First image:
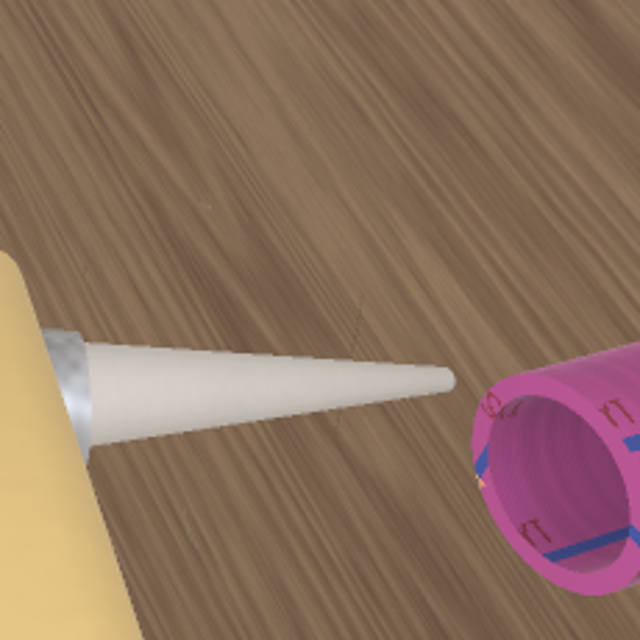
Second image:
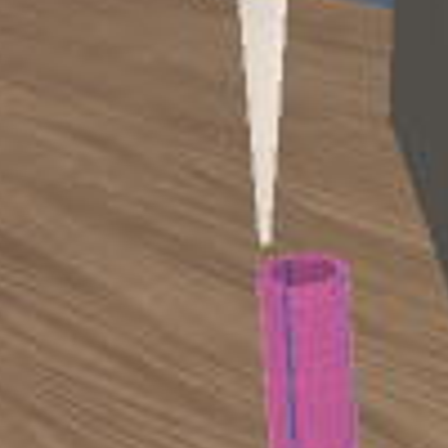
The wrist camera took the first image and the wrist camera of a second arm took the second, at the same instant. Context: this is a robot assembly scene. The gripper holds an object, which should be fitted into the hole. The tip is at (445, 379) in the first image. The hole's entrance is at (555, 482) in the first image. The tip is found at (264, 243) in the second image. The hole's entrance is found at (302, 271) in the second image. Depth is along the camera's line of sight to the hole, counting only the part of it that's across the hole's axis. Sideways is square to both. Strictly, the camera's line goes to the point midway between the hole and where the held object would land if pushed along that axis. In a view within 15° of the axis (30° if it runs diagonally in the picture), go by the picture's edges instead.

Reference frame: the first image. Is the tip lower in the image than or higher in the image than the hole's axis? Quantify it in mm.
9 mm higher
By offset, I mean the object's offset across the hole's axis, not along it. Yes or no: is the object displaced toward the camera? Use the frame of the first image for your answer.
No
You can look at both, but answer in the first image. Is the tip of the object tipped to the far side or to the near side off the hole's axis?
far side
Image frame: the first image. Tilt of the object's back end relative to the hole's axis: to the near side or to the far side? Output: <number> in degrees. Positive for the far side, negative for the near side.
-7
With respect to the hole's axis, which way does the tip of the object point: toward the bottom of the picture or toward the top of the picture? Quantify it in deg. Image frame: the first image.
8 degrees down
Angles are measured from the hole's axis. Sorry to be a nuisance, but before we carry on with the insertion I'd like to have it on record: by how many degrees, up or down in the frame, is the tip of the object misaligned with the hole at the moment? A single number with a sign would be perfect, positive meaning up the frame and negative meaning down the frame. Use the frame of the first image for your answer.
-8°
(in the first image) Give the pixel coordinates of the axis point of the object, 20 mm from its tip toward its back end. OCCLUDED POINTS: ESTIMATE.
(245, 387)
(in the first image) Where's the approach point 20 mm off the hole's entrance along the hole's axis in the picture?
(345, 547)
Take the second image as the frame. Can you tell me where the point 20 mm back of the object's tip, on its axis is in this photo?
(264, 133)
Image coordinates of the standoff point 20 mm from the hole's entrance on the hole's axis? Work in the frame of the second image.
(295, 165)
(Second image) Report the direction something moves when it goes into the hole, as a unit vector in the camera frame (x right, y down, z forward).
[0.09, 0.96, 0.26]
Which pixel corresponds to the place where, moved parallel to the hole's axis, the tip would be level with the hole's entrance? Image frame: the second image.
(265, 257)
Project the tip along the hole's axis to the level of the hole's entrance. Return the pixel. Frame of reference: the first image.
(473, 371)
